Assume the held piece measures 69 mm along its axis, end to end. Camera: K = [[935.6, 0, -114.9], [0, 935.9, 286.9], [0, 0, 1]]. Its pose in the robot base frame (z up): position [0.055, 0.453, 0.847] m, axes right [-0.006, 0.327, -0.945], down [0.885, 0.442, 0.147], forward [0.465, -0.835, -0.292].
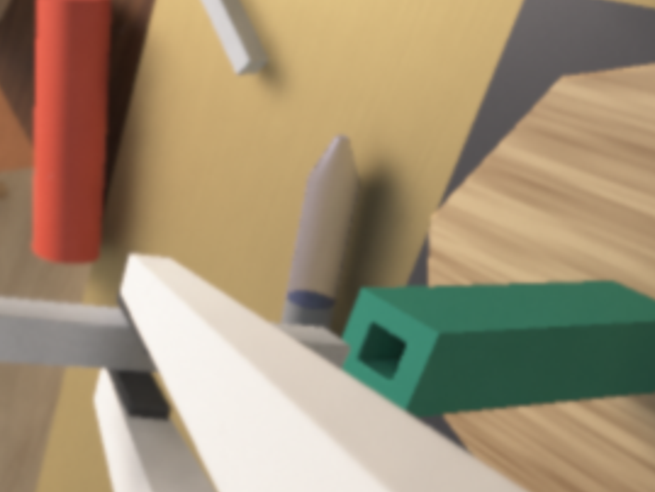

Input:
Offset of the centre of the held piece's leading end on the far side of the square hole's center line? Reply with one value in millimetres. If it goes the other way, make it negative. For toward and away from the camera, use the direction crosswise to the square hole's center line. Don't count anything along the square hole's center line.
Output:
-0.1

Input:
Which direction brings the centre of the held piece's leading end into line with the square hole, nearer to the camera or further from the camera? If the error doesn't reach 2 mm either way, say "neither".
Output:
neither

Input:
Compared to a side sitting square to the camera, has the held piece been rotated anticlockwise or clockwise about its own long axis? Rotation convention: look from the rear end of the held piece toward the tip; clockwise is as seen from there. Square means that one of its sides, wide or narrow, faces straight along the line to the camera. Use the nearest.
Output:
Clockwise

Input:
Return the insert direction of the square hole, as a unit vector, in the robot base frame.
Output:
[0.14, 0.00, -0.99]

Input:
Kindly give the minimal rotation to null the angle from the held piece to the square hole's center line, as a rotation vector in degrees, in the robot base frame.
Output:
[-3, 5, 0]

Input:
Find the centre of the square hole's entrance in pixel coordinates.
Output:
[381, 352]

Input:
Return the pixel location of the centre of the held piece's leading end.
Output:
[328, 355]

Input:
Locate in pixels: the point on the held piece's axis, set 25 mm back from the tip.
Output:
[201, 345]

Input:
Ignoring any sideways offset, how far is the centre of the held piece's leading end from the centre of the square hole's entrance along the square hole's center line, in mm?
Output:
11.4 mm

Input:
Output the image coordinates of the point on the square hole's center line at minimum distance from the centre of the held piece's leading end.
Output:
[328, 355]

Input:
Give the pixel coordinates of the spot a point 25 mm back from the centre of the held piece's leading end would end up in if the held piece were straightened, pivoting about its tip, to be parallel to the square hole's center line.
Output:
[202, 364]

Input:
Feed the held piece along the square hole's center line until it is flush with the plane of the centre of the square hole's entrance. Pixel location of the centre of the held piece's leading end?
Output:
[381, 352]
